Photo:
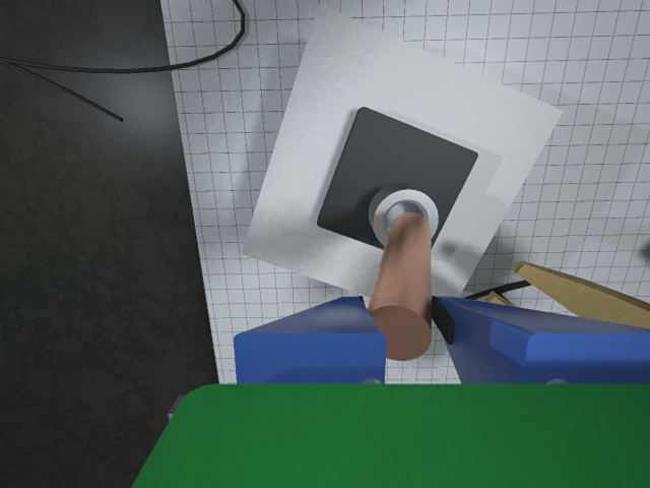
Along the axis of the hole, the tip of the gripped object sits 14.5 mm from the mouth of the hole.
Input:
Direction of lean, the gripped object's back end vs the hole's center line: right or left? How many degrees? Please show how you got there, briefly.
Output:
Tip at (410,231)
50 mm back along its center line: (404,274)
If it were straight, that would be at (438,265)
The difference has a component of 32.0 px left
At about 2.36 px/mm, that's 32.0 / 2.36 = 13.6 mm
Its back end leans asin(13.6 / 50) = 16° that way, so its tip points right
Final answer: 16° left
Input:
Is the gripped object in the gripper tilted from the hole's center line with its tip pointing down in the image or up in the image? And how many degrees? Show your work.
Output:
Tip at (410,231)
50 mm back along its center line: (404,274)
If it were straight, that would be at (438,265)
The difference has a component of 11.2 px down in the image
At about 2.18 px/mm, that's 11.2 / 2.18 = 5.1 mm
Its back end leans asin(5.1 / 50) = 6° that way, so its tip points up in the image
Final answer: 6° up
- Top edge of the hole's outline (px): (407,202)
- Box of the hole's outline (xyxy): [386, 202, 425, 240]
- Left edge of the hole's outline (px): (386,222)
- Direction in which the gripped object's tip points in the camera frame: [0.27, -0.41, 0.87]
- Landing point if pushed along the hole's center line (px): (404,224)
